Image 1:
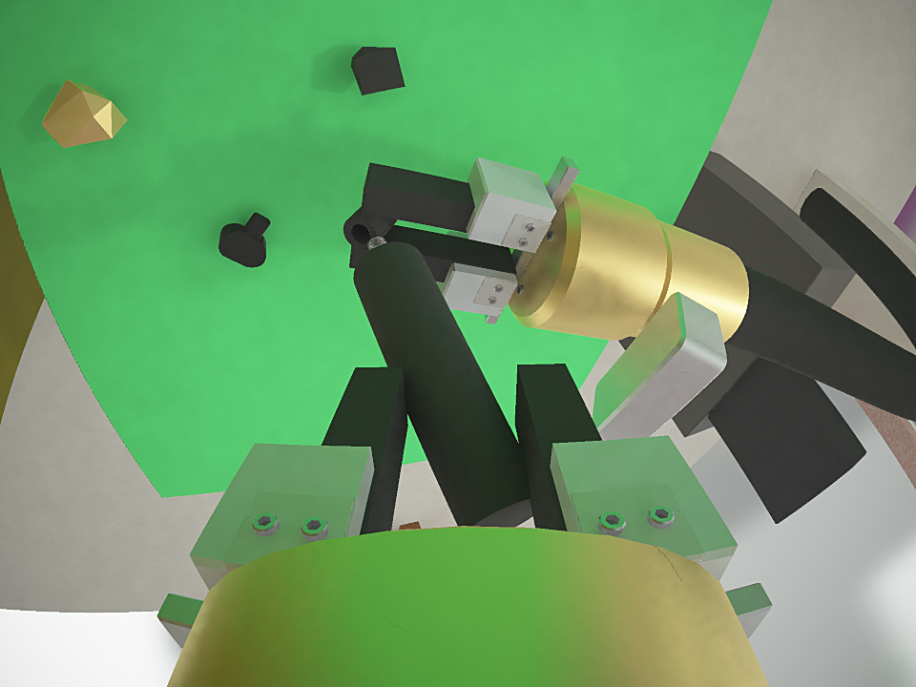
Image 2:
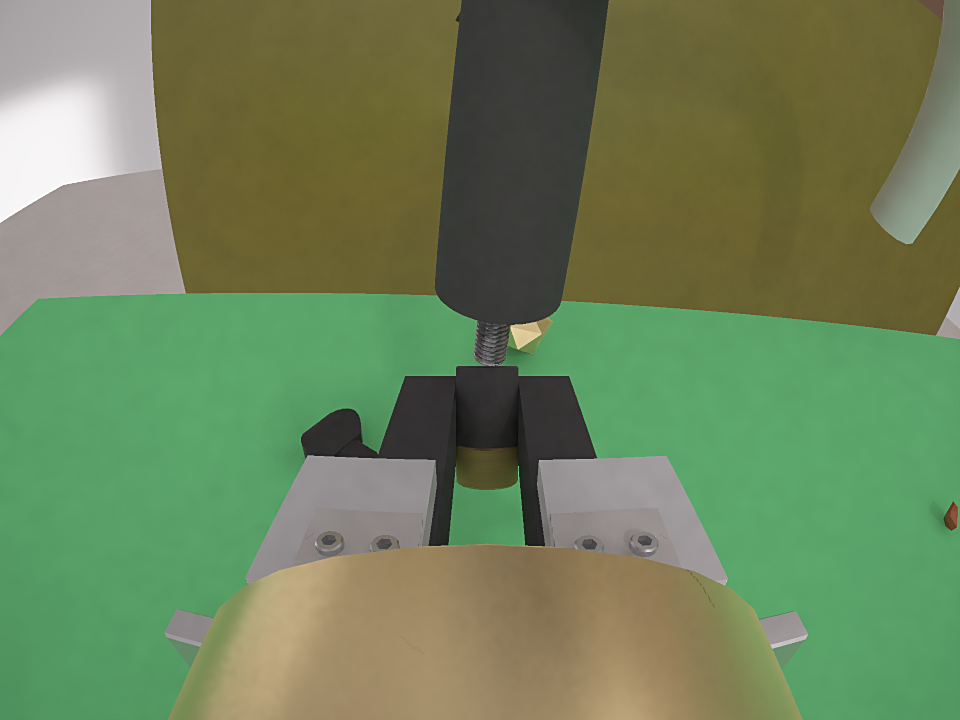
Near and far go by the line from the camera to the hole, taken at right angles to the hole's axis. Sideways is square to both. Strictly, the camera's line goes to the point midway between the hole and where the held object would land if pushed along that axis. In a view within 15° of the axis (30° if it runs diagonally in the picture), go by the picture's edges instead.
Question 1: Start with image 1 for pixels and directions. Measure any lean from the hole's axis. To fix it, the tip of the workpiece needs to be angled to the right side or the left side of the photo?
It needs to be angled to the right side.

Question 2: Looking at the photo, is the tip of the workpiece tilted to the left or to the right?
To the left.

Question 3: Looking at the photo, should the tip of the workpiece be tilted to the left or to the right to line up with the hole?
To the right.

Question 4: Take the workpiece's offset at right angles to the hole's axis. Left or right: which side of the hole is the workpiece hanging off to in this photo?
right
